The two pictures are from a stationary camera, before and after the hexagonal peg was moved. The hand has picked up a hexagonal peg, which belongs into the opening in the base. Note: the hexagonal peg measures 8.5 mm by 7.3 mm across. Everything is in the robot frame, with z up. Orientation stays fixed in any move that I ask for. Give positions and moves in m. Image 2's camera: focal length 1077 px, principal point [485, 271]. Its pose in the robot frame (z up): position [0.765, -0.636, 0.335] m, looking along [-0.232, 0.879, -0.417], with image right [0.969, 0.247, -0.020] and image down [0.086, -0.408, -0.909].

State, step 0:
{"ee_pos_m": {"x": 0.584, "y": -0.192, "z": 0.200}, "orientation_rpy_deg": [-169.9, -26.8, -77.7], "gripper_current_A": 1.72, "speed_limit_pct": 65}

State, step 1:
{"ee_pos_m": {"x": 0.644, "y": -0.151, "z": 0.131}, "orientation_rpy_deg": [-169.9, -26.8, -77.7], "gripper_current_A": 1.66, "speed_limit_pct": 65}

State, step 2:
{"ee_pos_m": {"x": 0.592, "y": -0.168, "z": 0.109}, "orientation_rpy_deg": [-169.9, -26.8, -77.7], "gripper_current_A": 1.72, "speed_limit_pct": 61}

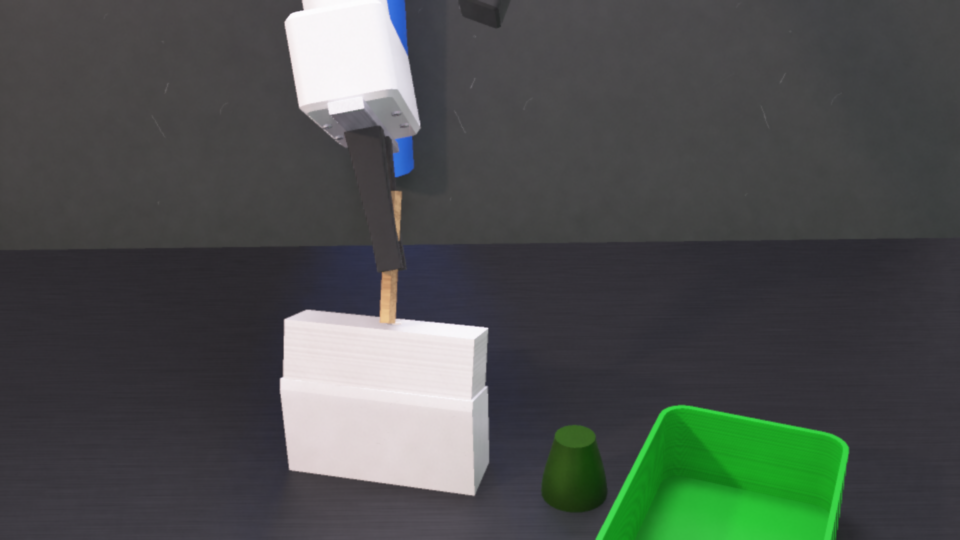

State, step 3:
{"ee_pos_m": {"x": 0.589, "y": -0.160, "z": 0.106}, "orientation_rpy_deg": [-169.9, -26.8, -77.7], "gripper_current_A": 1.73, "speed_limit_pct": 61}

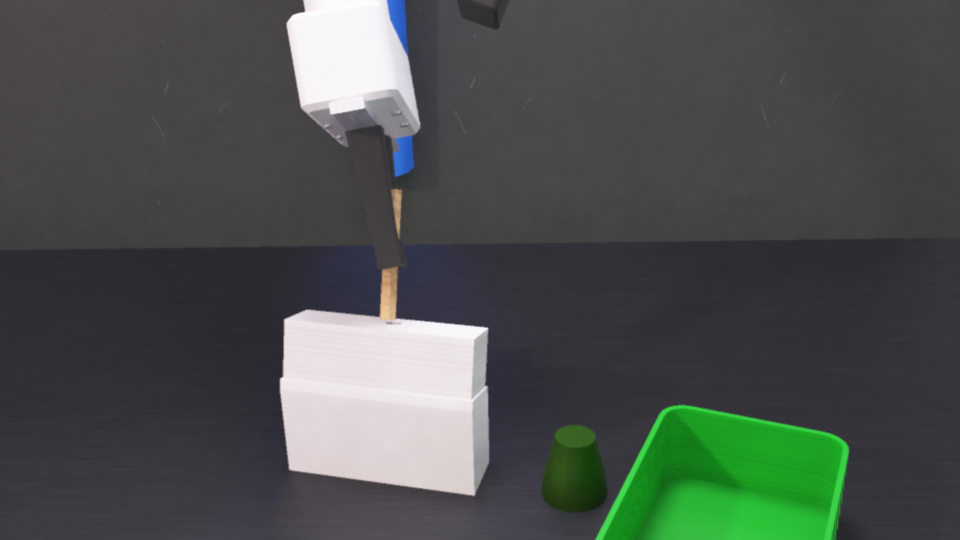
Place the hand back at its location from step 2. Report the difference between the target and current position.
{"x": 0.003, "y": -0.008, "z": 0.003}
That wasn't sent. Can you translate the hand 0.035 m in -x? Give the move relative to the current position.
{"x": -0.035, "y": 0.000, "z": 0.000}
